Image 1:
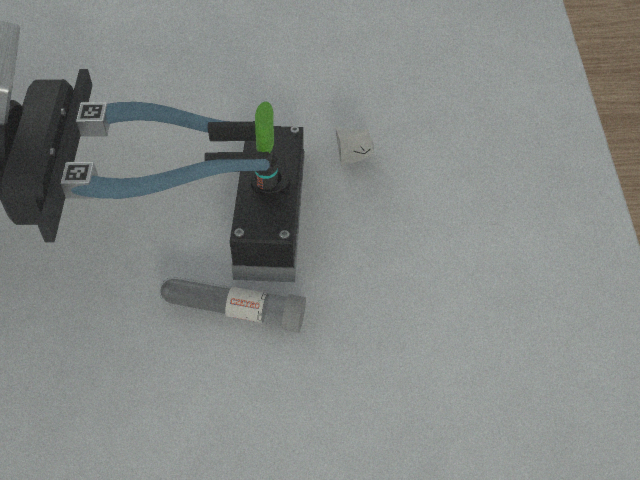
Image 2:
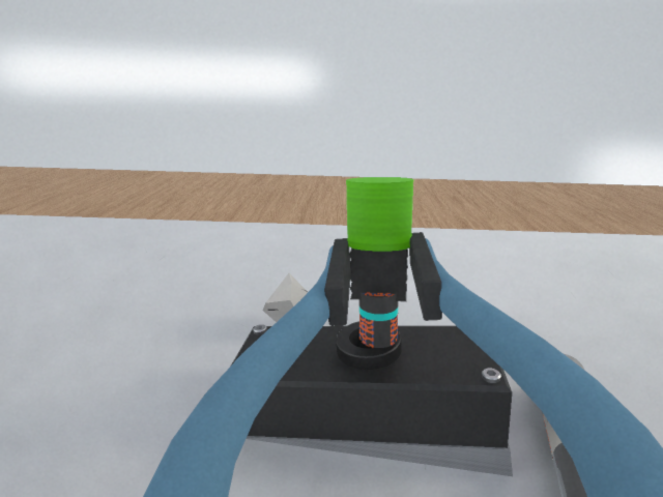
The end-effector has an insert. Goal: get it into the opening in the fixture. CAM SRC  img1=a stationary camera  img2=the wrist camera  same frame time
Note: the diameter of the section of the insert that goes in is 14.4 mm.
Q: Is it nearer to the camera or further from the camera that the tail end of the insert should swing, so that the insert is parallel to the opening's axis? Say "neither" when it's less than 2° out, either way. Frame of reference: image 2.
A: neither
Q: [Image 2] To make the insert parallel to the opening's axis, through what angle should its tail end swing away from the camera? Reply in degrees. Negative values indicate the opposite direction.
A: -2
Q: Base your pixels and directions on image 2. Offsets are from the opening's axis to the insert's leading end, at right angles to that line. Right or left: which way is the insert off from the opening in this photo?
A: It's off to the right.
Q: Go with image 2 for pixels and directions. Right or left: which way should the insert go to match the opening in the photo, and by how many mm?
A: Left, 3.9 mm
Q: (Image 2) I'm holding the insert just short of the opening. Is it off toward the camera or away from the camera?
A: It's off toward the camera.
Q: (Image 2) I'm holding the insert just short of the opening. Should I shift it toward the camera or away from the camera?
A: I should shift it away from the camera.
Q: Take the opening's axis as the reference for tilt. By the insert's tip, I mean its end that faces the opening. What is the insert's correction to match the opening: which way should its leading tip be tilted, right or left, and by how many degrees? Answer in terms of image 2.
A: Right, 3 degrees
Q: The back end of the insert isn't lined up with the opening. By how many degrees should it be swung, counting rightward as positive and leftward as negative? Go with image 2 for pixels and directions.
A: -3°
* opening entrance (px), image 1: [270, 177]
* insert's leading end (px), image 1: [266, 181]
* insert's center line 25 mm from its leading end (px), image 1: [265, 155]
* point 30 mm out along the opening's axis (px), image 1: [267, 144]
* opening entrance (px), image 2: [368, 336]
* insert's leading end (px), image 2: [378, 337]
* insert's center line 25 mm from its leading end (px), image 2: [378, 277]
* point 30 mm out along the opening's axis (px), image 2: [362, 266]
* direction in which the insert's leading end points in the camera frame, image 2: [0.03, 0.94, 0.34]
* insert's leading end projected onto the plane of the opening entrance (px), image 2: [378, 339]
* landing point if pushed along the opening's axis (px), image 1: [266, 182]
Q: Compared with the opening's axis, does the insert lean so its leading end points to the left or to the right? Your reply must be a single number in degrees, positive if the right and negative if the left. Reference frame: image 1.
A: -1
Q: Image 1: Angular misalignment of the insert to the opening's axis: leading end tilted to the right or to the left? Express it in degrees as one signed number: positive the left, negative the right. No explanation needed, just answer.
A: +1
